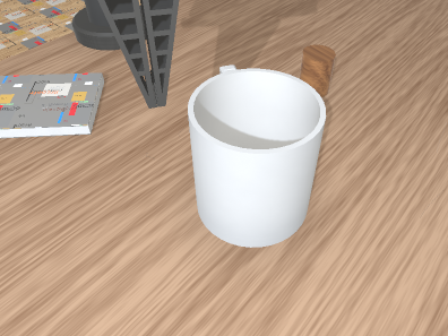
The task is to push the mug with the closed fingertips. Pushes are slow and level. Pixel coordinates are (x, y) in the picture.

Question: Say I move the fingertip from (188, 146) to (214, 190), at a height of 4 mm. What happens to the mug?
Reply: It slides, and turns counterclockwise by about 10° (seen from above).
